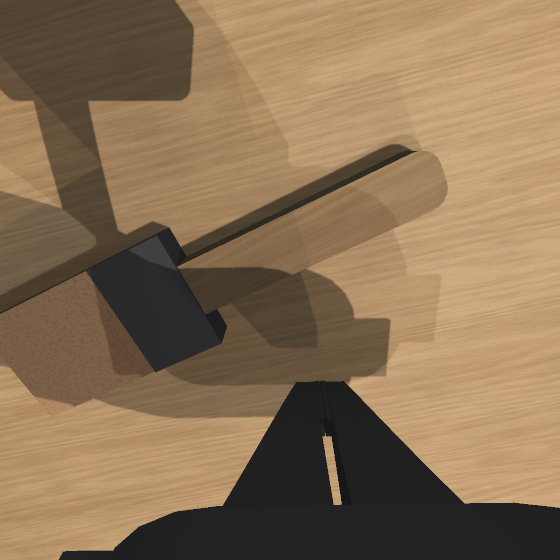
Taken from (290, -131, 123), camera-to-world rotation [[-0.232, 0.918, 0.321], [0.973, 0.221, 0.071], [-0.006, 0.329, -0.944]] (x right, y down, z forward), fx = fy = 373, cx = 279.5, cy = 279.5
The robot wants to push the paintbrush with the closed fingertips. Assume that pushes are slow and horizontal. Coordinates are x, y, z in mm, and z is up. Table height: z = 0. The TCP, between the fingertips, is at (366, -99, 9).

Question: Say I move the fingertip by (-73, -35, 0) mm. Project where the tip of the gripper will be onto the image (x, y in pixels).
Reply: (270, 157)

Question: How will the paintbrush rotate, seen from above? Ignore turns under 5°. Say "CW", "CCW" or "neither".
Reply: CCW

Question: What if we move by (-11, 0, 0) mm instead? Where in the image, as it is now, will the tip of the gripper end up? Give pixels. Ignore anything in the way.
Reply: (327, 364)

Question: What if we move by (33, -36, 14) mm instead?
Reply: (199, 470)

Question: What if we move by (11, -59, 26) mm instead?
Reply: (124, 435)
